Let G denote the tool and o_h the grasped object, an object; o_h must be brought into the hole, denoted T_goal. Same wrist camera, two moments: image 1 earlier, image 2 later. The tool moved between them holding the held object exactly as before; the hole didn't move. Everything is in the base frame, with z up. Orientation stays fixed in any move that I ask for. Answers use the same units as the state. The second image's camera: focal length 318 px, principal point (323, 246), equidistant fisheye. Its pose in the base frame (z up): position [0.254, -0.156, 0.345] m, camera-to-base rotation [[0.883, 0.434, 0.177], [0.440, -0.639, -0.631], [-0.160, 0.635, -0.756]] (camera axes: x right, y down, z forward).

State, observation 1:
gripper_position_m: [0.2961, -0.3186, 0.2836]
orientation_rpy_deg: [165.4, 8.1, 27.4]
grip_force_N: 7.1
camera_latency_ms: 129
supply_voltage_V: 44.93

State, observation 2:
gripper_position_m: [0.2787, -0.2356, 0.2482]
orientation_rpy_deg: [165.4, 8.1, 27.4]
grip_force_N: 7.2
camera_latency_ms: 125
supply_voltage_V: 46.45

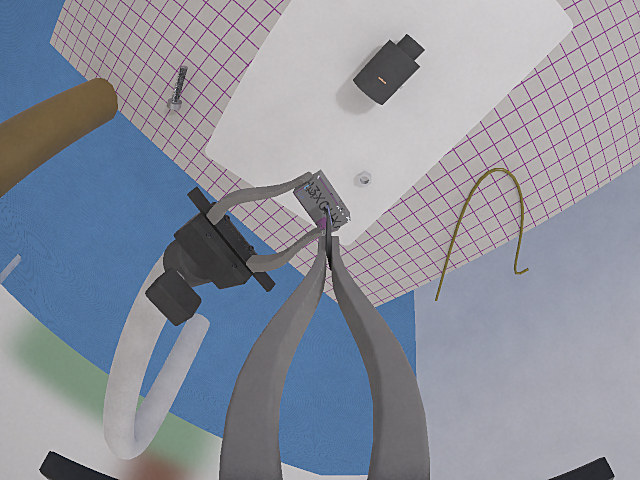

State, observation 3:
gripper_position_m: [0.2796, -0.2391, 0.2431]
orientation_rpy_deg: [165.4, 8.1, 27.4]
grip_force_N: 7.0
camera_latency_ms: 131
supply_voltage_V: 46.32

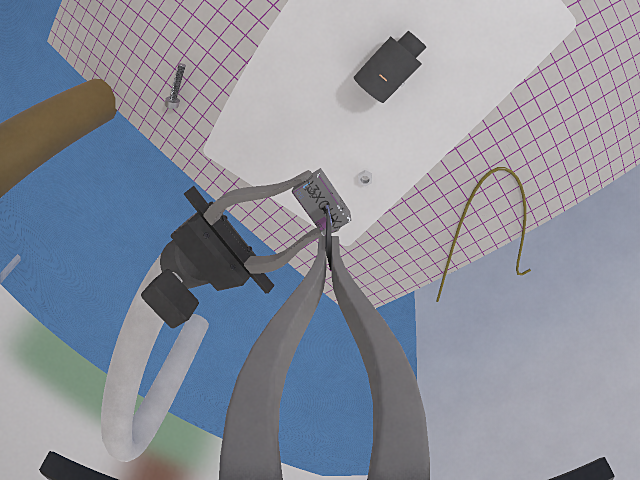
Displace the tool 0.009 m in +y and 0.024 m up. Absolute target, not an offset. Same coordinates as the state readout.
[0.2796, -0.2301, 0.2671]
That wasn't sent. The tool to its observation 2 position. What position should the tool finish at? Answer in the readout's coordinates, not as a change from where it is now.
[0.2787, -0.2356, 0.2482]
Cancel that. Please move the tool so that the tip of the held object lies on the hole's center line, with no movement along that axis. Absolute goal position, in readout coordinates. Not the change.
[0.2806, -0.2419, 0.2439]
